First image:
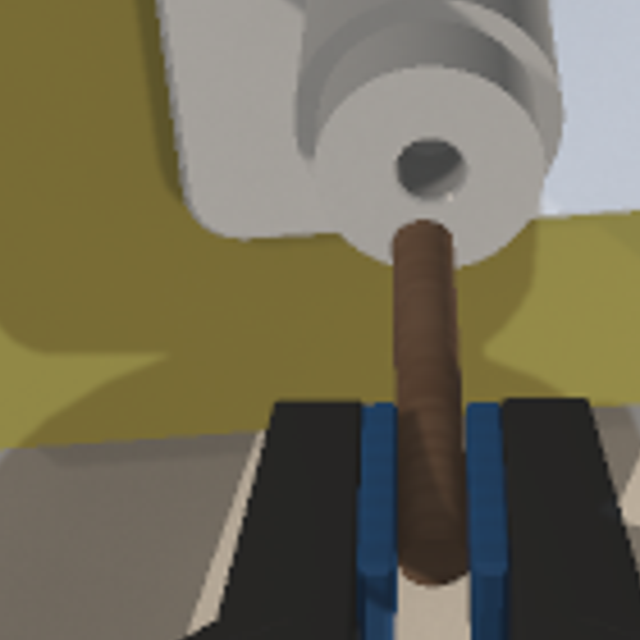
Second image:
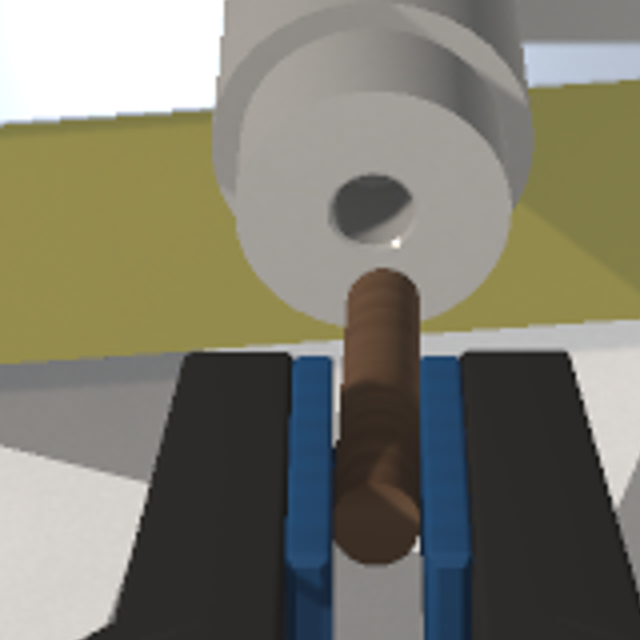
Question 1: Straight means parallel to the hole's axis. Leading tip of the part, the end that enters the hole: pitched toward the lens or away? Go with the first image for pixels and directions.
Toward the lens
